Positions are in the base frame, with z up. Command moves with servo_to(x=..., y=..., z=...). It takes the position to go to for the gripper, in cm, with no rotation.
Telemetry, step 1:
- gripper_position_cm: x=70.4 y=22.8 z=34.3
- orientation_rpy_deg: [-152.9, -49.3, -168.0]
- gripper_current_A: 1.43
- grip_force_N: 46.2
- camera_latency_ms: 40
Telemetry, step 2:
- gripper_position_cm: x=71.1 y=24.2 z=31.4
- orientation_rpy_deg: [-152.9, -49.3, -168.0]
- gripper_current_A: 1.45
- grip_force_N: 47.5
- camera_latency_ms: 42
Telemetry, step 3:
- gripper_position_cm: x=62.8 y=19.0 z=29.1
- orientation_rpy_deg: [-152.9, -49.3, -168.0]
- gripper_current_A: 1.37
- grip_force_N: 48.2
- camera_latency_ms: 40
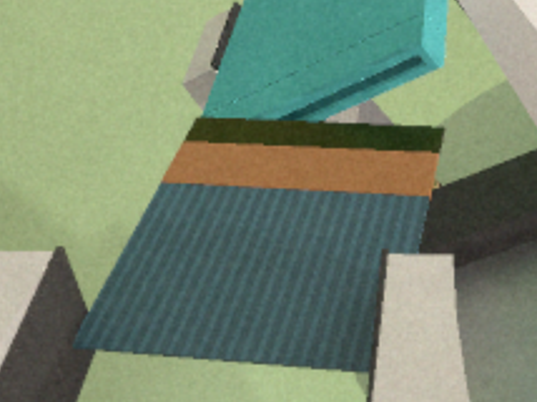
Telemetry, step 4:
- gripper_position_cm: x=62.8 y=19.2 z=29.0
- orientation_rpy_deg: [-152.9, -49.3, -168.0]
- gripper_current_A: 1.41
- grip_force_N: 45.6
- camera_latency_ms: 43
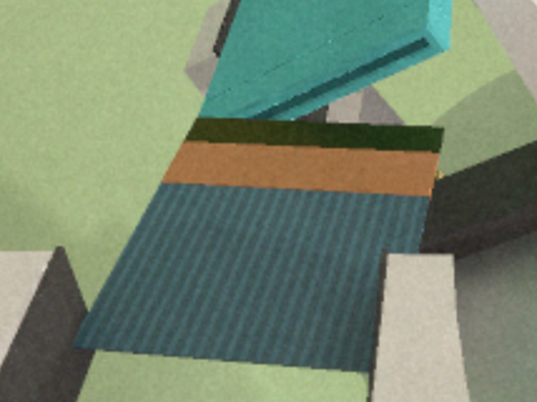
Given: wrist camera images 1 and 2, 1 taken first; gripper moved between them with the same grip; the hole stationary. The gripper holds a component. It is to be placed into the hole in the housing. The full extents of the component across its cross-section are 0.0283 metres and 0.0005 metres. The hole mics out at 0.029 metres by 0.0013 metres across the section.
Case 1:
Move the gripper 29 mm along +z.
servo_to(x=62.8, y=19.2, z=31.9)
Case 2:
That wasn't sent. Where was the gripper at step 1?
x=70.4 y=22.8 z=34.3
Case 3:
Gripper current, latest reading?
1.41 A
